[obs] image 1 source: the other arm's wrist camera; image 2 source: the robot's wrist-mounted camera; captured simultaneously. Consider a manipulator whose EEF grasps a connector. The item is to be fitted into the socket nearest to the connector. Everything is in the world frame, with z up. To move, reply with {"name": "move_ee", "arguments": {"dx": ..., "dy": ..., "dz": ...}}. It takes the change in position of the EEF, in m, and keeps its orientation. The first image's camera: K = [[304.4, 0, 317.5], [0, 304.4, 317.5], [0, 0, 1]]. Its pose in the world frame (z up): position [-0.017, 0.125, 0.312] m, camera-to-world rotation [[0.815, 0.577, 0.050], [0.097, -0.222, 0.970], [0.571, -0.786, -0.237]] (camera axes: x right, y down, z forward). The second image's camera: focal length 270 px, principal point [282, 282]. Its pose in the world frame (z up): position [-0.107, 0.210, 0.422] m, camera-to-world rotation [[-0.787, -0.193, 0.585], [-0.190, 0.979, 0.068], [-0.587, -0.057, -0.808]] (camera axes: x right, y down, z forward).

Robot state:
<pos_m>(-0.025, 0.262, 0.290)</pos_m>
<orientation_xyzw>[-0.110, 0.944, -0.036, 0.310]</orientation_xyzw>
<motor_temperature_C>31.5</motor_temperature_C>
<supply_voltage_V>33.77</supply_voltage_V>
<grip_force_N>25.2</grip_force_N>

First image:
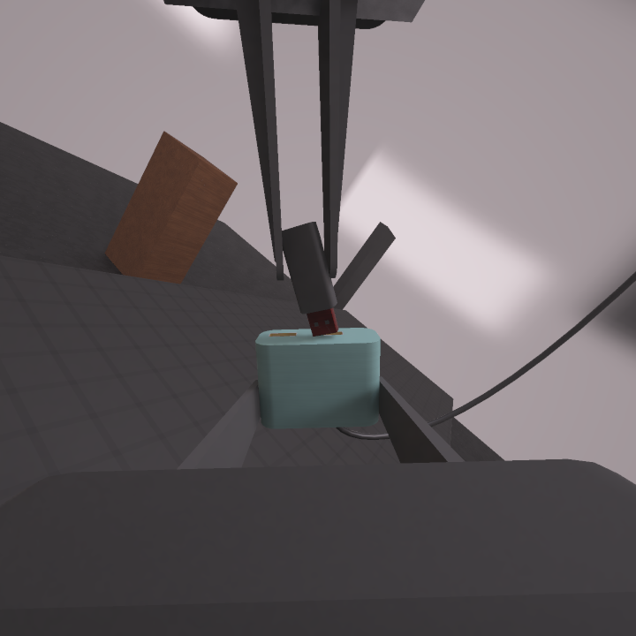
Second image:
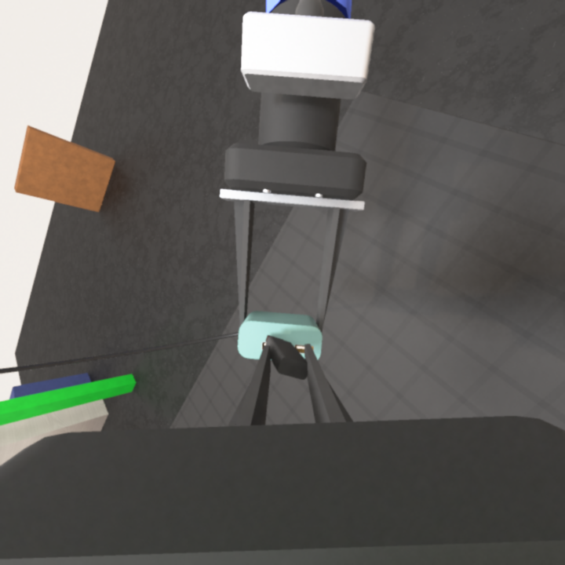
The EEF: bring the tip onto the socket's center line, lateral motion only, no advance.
{"name": "move_ee", "arguments": {"dx": 0.001, "dy": 0.005, "dz": 0.001}}
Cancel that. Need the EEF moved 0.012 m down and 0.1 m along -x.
{"name": "move_ee", "arguments": {"dx": -0.100, "dy": 0.000, "dz": -0.012}}
